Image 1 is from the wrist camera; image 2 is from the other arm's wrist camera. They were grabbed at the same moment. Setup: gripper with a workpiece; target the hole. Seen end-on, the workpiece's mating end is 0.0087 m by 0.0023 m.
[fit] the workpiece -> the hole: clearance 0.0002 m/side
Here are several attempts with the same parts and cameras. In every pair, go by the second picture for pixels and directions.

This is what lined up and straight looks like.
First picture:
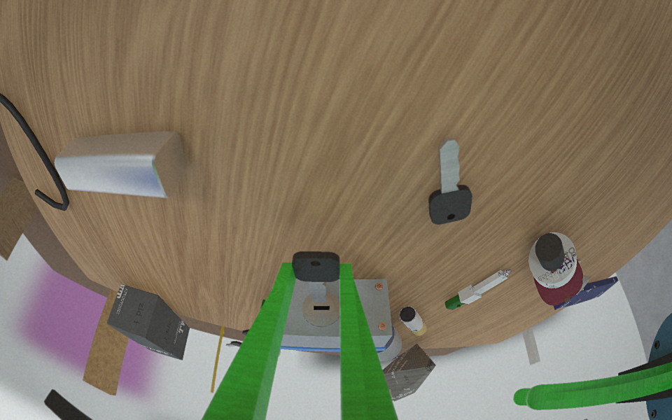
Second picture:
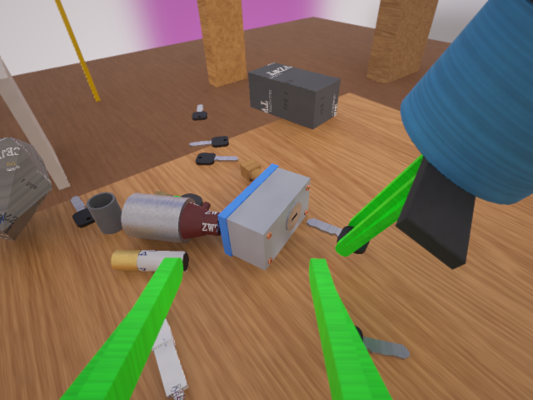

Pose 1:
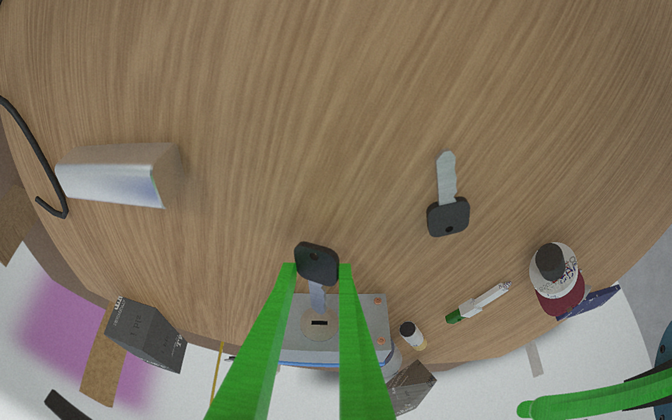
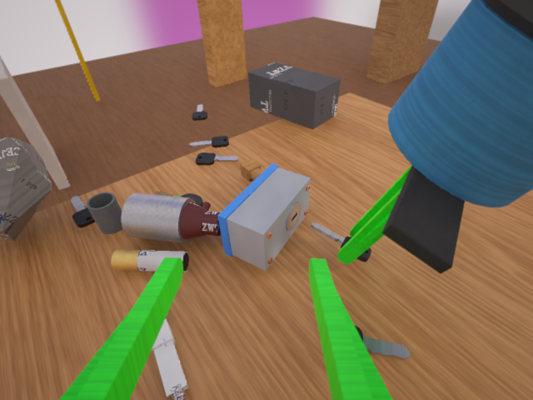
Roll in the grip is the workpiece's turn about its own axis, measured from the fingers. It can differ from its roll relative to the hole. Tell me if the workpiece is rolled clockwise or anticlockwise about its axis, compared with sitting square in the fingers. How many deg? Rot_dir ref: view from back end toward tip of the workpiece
clockwise, 23°
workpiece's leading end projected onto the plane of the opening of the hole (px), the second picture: (293, 217)

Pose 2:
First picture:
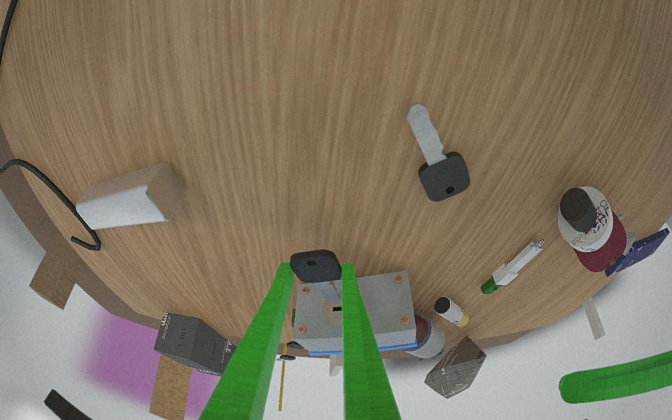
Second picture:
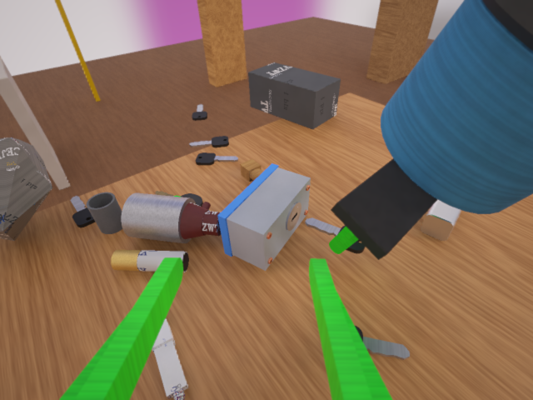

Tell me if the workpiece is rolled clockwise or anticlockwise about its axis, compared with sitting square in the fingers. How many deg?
0°
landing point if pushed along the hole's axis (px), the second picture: (294, 216)

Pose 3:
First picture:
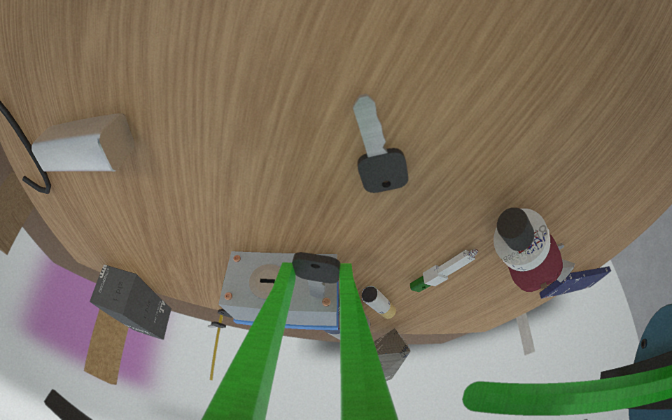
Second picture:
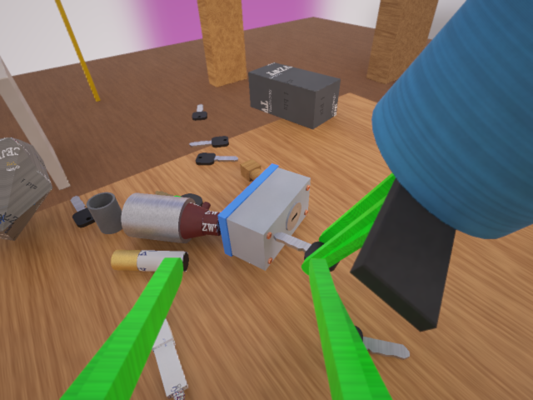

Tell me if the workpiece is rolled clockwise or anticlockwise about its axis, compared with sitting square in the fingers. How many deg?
clockwise, 8°
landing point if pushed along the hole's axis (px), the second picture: (273, 234)

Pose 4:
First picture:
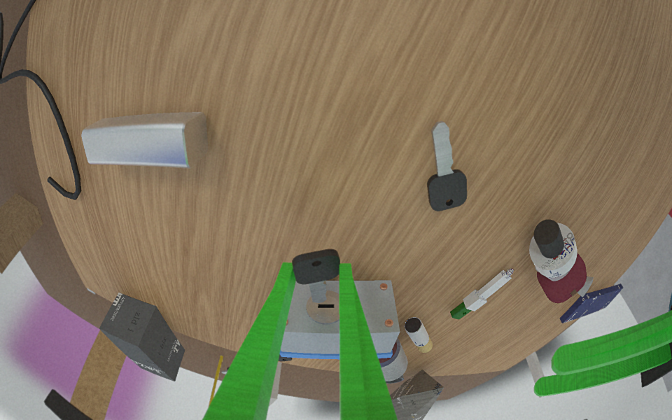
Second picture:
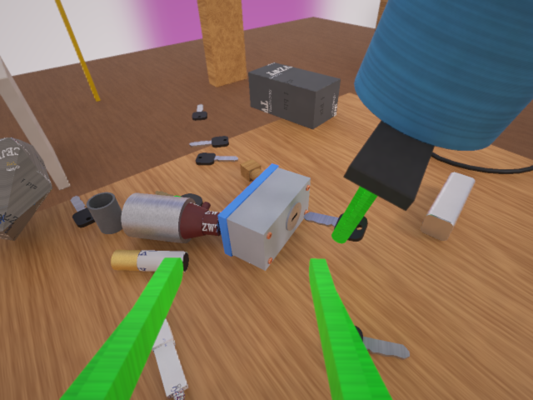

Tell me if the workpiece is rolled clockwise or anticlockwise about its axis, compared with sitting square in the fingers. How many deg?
anticlockwise, 15°
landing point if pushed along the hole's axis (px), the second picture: (296, 213)

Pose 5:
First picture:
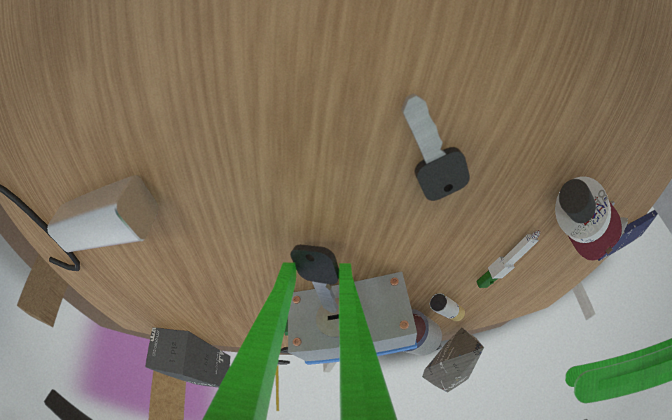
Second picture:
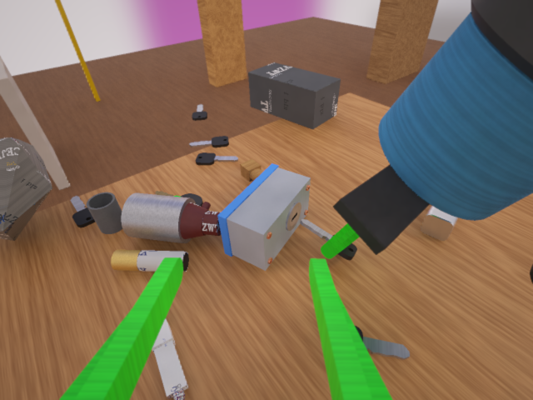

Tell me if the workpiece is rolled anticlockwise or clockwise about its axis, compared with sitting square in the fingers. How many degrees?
clockwise, 20°
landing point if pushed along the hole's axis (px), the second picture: (294, 218)
